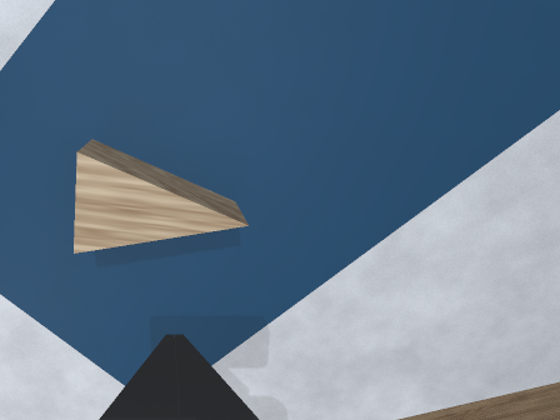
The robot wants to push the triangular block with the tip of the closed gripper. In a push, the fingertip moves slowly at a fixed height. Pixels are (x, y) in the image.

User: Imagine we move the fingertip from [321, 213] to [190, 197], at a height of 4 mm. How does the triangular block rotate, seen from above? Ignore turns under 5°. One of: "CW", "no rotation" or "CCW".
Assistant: no rotation
